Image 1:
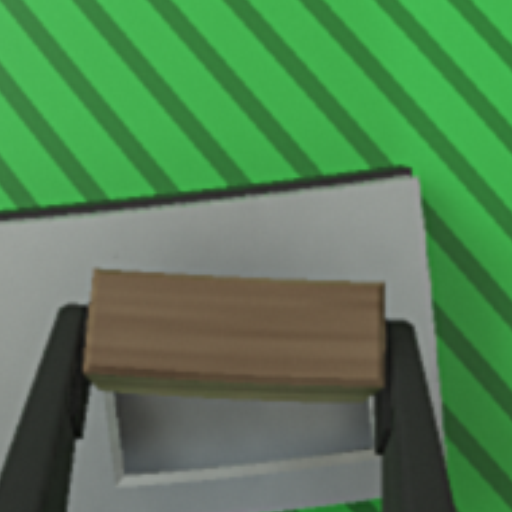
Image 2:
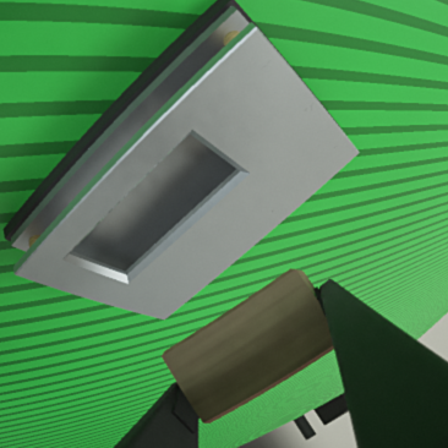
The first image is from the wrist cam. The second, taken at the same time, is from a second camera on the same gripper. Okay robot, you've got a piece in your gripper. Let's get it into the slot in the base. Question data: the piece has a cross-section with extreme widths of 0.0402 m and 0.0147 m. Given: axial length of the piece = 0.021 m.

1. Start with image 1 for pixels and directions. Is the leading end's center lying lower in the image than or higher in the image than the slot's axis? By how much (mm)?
17 mm higher
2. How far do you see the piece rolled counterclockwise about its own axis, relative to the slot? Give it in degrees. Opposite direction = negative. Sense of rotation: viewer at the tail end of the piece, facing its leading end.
-9
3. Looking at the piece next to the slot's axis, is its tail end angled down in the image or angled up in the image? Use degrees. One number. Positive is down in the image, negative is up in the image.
-21
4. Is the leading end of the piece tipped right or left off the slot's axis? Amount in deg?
1° left
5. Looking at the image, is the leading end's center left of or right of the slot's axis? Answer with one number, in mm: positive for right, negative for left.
-2
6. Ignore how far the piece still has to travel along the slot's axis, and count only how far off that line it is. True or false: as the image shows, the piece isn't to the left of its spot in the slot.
False
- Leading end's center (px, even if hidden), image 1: x=232, y=353
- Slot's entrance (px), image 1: x=243, y=413
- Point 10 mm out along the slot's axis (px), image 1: x=243, y=428
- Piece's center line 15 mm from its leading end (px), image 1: x=235, y=336
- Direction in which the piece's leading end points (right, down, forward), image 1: [0.02, 0.48, 0.88]
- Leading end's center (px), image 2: x=232, y=311
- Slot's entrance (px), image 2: x=154, y=217
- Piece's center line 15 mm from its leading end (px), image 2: x=264, y=360
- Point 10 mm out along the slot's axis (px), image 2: x=166, y=245
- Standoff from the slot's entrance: 26 mm
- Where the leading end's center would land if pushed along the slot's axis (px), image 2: x=195, y=237
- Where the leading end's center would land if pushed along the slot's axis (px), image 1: x=232, y=325
